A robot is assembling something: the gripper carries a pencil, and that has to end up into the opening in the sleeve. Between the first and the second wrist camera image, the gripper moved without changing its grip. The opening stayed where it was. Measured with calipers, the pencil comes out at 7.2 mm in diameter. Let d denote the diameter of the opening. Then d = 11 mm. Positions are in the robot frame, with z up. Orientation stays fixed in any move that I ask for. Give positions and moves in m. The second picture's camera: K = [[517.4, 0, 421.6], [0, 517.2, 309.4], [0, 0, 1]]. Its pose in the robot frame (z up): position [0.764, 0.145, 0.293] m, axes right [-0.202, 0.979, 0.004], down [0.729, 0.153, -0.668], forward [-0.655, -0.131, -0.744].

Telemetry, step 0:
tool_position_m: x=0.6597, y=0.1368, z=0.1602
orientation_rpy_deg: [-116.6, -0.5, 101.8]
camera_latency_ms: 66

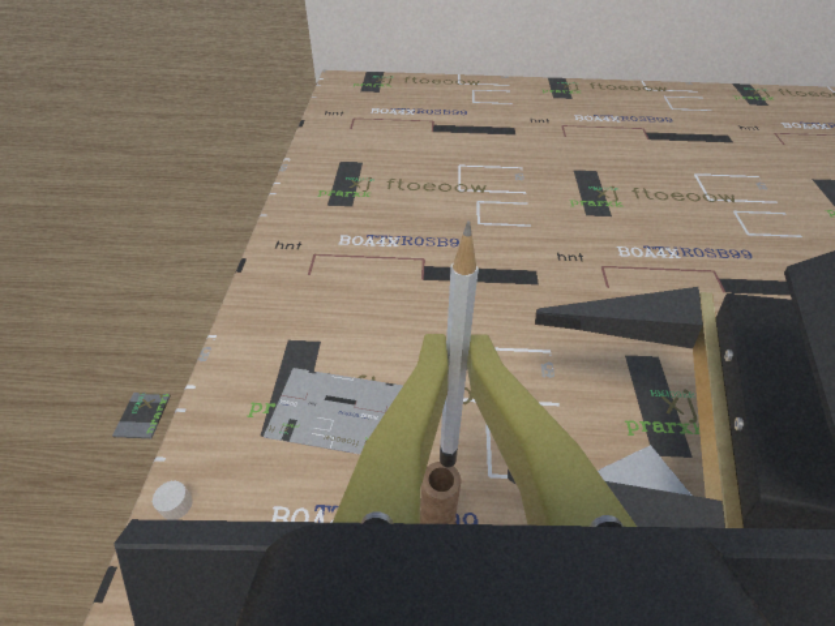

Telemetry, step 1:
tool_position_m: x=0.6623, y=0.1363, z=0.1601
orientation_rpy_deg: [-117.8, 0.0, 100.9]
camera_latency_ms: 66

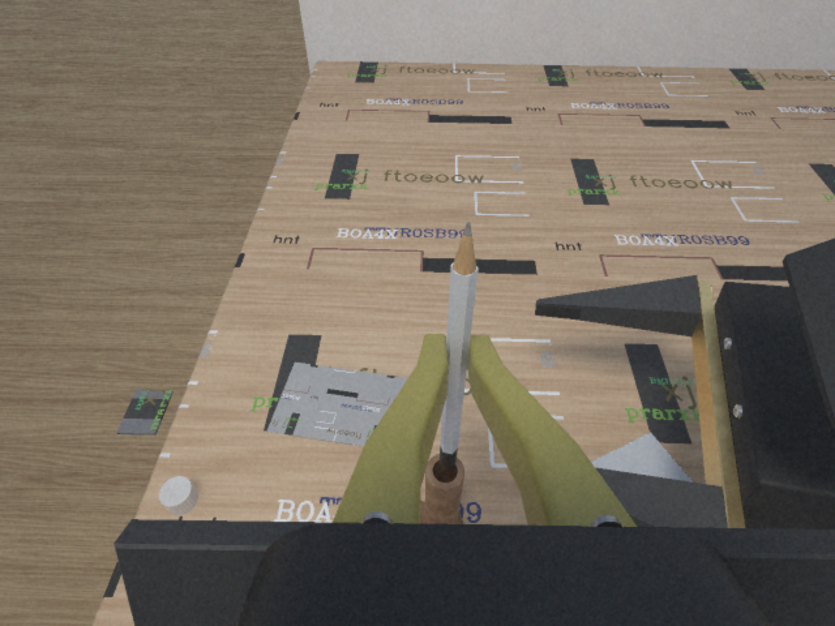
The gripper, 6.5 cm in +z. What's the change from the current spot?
x=0.0000, y=0.0000, z=0.0650
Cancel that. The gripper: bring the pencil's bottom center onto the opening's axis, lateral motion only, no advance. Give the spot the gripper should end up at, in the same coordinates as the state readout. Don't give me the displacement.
x=0.6627, y=0.1356, z=0.1601
